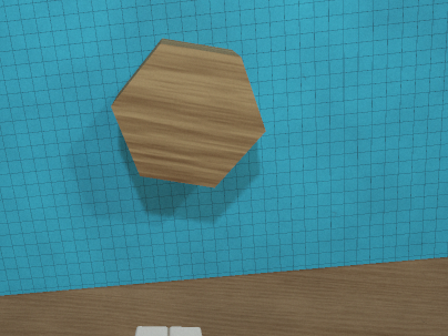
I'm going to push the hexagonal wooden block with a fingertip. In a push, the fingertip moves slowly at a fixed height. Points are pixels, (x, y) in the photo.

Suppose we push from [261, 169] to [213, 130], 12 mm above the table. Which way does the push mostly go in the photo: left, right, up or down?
left

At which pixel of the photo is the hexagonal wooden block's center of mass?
[187, 110]

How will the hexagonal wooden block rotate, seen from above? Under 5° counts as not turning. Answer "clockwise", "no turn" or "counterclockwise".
no turn
